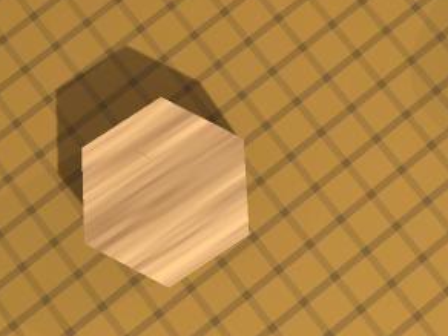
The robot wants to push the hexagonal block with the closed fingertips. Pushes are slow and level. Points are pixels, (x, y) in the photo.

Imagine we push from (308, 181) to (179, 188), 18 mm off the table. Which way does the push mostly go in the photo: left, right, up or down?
left

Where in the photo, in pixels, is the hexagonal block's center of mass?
(169, 188)

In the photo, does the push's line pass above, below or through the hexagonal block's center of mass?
Through it

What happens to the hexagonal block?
It slides along with almost no turn.
